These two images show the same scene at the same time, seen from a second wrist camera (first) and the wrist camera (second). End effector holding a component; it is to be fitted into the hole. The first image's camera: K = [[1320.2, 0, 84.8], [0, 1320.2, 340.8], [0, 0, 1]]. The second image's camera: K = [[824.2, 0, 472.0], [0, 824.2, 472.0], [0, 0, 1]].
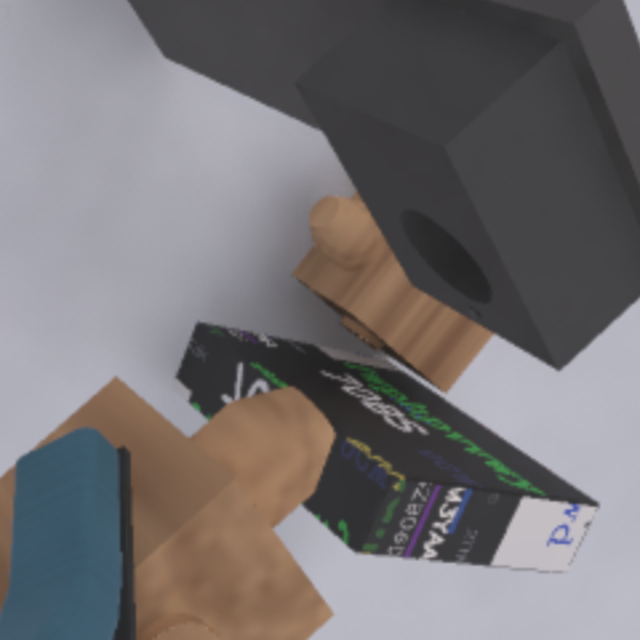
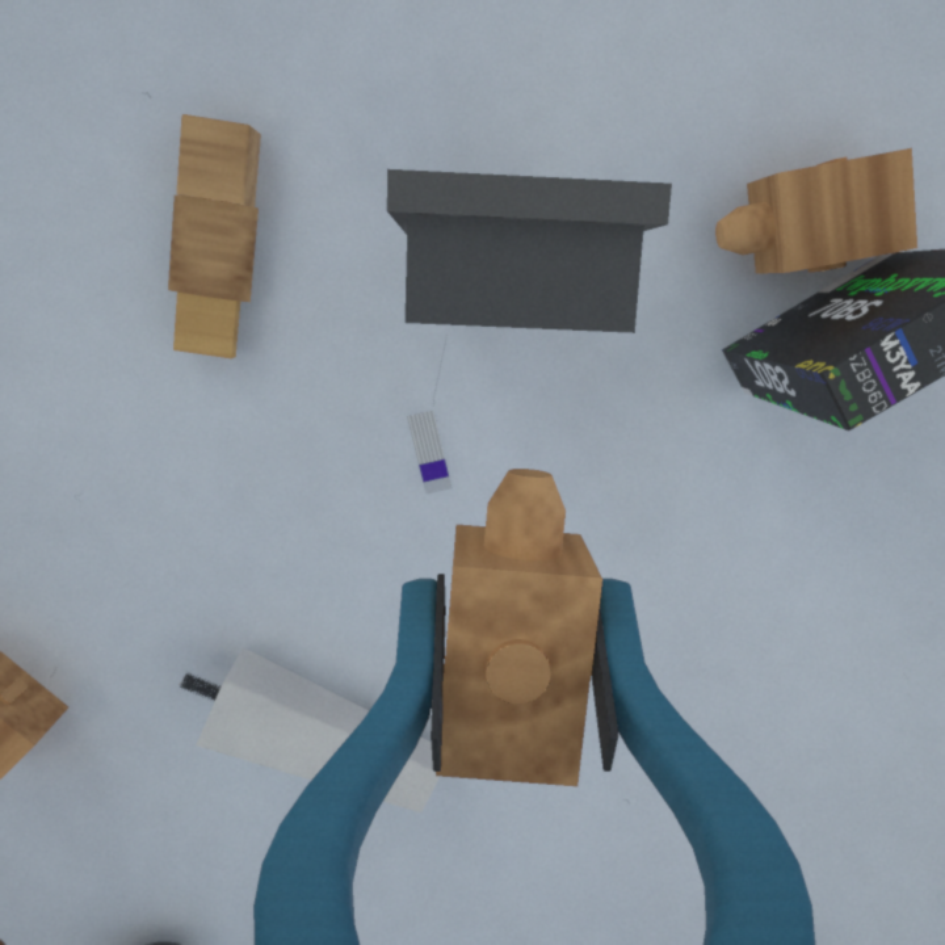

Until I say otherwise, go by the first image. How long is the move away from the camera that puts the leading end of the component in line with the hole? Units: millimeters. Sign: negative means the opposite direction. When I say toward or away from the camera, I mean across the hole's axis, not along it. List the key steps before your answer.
The first image: tip at (311,411), hole at (445,256)
The second image: tip at (530,472), hole at (542,325)
Let g be the gap along the axis, d the offset away from the first image's camera, and s the offset downward in the first image
s ≈ 2.8 mm
In the first image it looks 22.3 mm out along the axis: 0.96 g + 0.29 d = 22.3
In the second image it looks -0.5 mm across the axis (right is positive): 0.6 d + 0.8 s = -0.5
Solving: g = 24.6 mm, d = -4.6 mm
Final answer: 4.6

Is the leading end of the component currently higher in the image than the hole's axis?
no

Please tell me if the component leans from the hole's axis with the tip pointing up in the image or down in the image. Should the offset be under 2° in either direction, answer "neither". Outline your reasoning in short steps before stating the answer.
Tip at (311,411)
20 mm back along its center line: (178,529)
If it were straight, that would be at (179,531)
The difference has a component of 1.5 px up in the image
At about 9.09 px/mm, that's 1.5 / 9.09 = 0.2 mm
Its back end leans asin(0.2 / 20) = 1° that way, so its tip points down in the image
Final answer: neither

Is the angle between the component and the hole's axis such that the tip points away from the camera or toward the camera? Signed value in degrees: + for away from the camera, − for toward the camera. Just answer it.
3
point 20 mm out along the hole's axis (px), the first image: (320,370)
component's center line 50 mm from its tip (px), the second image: (503,739)
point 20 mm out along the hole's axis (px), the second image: (535,440)
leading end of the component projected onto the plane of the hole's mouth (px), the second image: (538,326)
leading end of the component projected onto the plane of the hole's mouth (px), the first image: (471,265)

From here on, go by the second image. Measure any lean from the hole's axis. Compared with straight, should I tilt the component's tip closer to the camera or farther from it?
Closer to the camera.

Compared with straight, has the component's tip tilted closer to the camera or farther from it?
Farther from the camera.

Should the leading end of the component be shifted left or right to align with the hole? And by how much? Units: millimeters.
right, 0.6 mm

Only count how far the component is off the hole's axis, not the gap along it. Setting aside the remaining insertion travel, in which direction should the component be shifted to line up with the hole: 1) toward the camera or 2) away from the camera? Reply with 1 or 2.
2

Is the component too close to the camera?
Yes.
